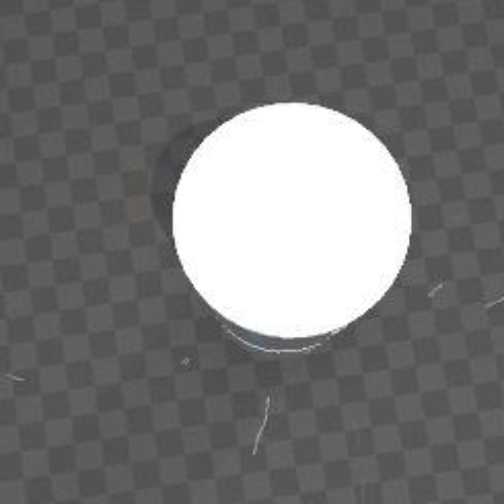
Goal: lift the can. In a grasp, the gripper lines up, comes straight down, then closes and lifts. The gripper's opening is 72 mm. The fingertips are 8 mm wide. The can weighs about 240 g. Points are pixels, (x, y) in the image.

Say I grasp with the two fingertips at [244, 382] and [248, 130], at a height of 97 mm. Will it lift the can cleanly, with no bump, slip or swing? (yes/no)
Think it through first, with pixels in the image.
Way in: clear.
The fingers overlap it by 37 mm from their tips.
Width at the pads: 50 mm
Once gripped, the pads press on it about 10° from head-on.
Weight: about 240 g
Center of mass: [283, 271], 11 mm horizontally from the middle of where it's gripped
The pads can hold that.
Answer: yes
